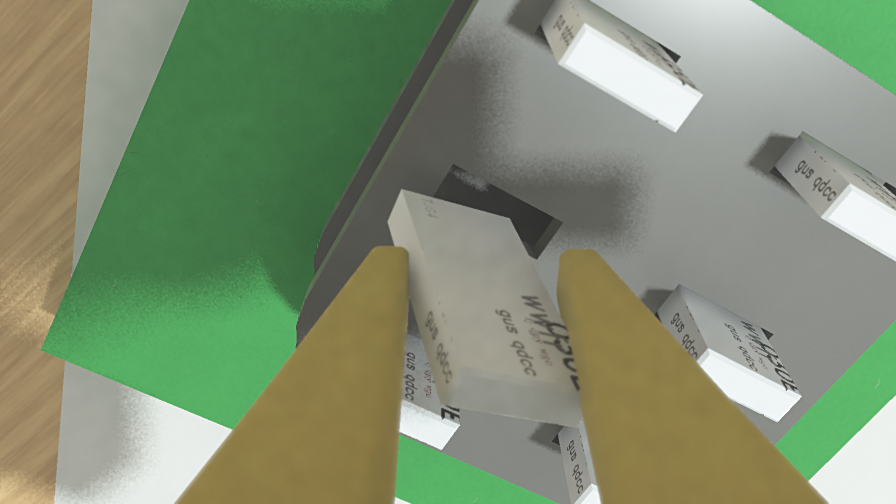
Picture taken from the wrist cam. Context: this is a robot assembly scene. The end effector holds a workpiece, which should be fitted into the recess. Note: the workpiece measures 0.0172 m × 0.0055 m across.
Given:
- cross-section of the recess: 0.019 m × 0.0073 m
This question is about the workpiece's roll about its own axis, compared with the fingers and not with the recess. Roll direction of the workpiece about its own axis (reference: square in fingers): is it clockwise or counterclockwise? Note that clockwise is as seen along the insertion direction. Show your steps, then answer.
Across its tip, its midline runs from (397, 204) to (497, 230)
Square in the fingers, that would run from (393, 223) to (502, 212)
So it's rolled about 22° clockwise
Answer: clockwise
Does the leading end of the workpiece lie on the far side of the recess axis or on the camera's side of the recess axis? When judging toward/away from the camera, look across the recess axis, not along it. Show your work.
Tip at (448, 218), recess at (496, 213)
Gap along the axis ≈ 3.3 mm
Pushed straight in, it lands at (448, 208)
Its miss has a component of 9.0 px towards the camera
Scale that way ≈ 6.1 px/mm
Offset = 9.0 / 6.1 = 1.5 mm
Answer: camera's side
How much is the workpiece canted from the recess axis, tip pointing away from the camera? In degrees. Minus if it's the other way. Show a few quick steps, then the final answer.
Tip at (448, 218)
30 mm back along its center line: (502, 350)
If it were straight, that would be at (451, 333)
The difference has a component of 24.5 px away from the camera
At about 7.24 px/mm, that's 24.5 / 7.24 = 3.4 mm
Its rear end leans asin(3.4 / 30) = 7° that way, so its tip points towards the camera
Answer: -7
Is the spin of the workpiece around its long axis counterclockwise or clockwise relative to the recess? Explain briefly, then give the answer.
Across its tip, its midline runs from (397, 204) to (497, 230)
Matched to the recess, that would run from (400, 198) to (494, 236)
So it's rolled about 7° counterclockwise
Answer: counterclockwise
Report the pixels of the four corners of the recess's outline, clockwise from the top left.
(453, 163), (563, 222), (536, 259), (428, 204)
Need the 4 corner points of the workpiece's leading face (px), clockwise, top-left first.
(403, 191), (503, 218), (491, 242), (392, 217)
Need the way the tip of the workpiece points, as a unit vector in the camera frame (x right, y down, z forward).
[-0.21, -0.54, 0.81]
